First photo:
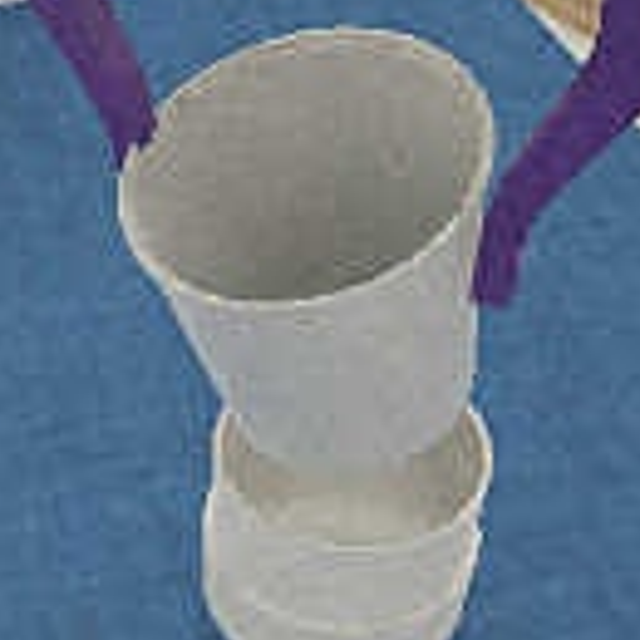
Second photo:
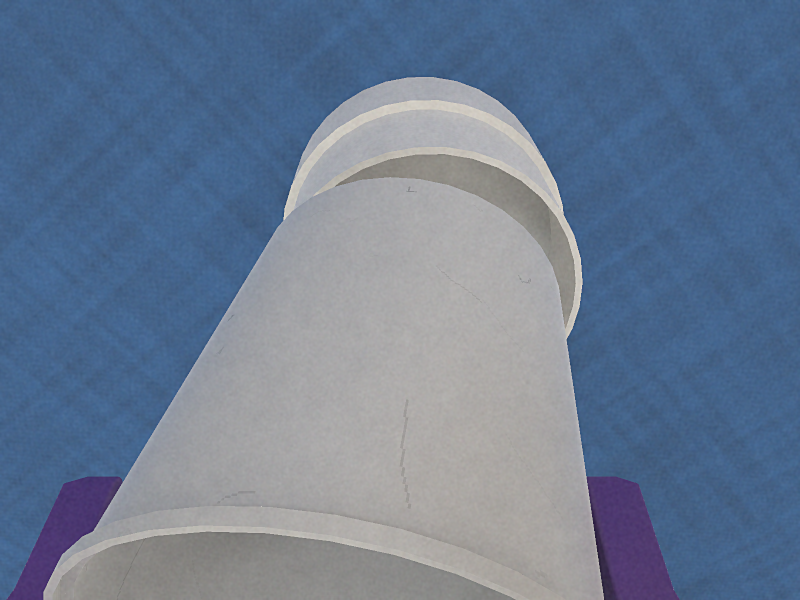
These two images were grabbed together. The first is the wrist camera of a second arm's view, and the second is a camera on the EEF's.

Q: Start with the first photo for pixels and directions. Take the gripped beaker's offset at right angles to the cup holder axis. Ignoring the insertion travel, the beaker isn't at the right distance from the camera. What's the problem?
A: It's too far from the camera.

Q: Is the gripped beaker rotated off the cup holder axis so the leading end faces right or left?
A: Right

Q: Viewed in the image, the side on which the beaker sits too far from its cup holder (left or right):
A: Left

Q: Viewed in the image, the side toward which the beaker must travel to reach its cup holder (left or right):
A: Right

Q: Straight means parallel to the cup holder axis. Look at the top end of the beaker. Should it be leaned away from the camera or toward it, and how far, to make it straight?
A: Away from the camera, 12 degrees

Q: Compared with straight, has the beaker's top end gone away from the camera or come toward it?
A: Toward

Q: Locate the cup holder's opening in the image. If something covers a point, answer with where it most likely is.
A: (351, 444)

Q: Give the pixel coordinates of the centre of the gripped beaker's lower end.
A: (347, 373)

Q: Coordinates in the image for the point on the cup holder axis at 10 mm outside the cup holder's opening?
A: (355, 414)

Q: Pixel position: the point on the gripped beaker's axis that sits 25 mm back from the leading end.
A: (331, 302)

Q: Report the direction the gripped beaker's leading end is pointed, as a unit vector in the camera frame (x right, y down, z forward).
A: [0.30, 0.50, 0.81]

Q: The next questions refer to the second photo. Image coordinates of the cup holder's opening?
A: (428, 296)

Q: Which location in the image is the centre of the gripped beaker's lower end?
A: (407, 304)

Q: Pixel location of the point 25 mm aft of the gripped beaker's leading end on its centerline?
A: (385, 412)

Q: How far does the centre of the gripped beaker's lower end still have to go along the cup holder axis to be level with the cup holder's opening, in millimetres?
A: 15 mm

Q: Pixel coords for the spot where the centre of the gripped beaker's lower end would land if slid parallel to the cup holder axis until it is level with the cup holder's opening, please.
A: (406, 267)

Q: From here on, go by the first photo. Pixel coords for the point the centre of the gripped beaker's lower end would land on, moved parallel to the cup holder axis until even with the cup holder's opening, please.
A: (341, 420)

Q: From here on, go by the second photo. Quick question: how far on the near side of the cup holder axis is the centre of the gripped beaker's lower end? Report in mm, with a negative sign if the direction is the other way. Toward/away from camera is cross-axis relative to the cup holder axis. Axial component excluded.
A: +7

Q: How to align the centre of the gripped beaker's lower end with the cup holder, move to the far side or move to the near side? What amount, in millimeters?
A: 7 mm to the far side
